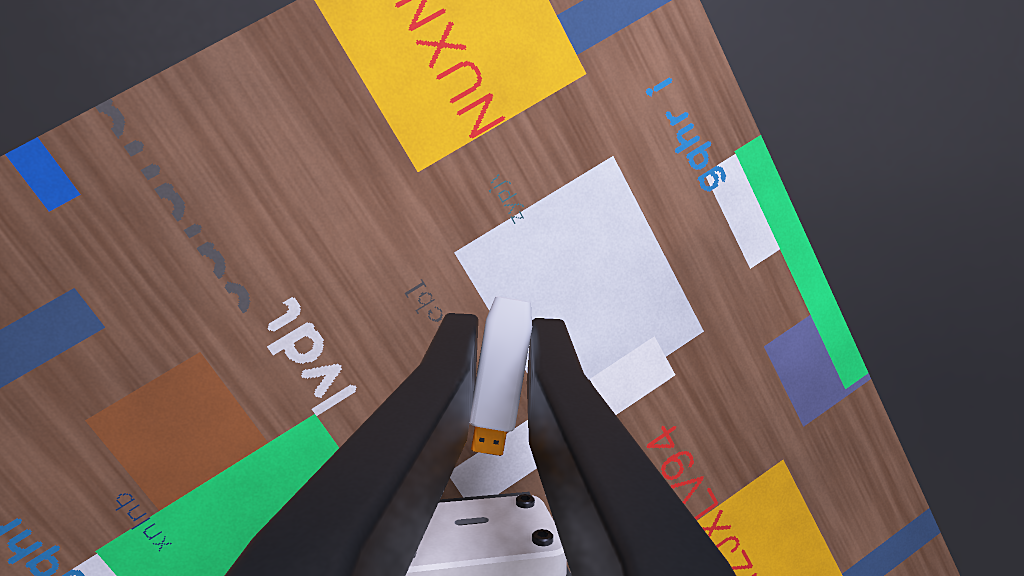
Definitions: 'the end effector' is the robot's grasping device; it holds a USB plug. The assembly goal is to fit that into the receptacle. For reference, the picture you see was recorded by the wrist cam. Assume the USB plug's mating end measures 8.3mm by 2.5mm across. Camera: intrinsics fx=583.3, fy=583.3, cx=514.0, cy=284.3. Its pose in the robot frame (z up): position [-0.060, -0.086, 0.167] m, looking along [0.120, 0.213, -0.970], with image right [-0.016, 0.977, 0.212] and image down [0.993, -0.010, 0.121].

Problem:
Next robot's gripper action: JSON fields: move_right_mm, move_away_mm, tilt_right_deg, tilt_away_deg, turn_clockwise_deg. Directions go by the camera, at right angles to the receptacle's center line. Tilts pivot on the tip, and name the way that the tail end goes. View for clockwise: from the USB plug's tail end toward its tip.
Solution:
{"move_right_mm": -3.7, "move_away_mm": -2.7, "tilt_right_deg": -9, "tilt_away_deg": -5, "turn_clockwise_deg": -12}
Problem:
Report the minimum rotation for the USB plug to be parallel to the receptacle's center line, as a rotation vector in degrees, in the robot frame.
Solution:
[0, 4, 10]
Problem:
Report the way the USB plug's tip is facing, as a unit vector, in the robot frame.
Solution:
[0.98, -0.17, 0.06]
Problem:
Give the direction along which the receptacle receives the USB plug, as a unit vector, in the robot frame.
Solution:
[1.00, 0.00, 0.00]
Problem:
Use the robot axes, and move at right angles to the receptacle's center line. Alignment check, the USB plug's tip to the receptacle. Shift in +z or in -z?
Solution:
+z
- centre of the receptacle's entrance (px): (471, 521)
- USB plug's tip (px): (486, 452)
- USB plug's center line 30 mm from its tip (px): (506, 336)
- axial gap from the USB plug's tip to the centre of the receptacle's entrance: 16.9 mm
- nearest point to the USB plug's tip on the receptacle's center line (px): (472, 457)
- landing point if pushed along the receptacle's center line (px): (486, 515)
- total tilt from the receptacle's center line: 10.5°
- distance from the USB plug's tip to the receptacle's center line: 4.6 mm
